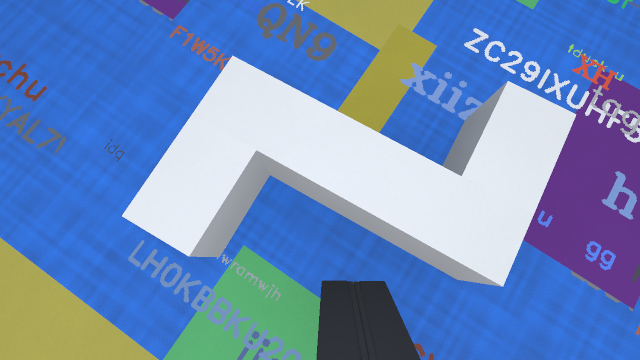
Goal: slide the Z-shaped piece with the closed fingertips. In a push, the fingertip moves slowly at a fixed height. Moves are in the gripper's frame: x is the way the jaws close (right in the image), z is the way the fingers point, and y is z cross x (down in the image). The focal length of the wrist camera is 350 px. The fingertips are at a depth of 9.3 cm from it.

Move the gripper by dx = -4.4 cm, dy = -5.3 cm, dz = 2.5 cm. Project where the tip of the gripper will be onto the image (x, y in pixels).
(204, 106)

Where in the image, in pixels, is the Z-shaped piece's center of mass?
(352, 175)

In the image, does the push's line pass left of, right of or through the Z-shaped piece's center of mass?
Left of it

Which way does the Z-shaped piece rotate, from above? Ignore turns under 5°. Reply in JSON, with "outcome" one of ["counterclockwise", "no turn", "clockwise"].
{"outcome": "clockwise"}

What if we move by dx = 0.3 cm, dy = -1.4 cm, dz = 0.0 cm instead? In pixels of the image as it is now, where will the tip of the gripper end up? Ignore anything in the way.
(366, 267)
